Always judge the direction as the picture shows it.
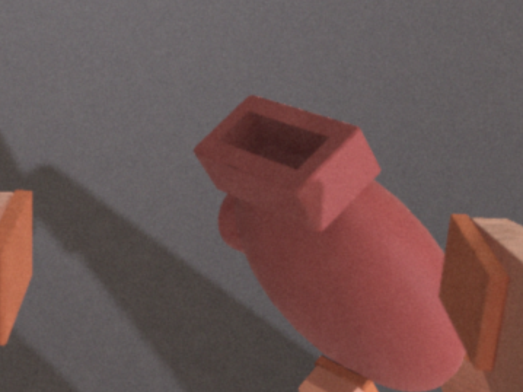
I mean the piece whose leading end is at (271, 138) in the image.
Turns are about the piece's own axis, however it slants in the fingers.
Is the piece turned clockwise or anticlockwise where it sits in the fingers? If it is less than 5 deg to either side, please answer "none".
none
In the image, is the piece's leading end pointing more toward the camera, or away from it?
Toward
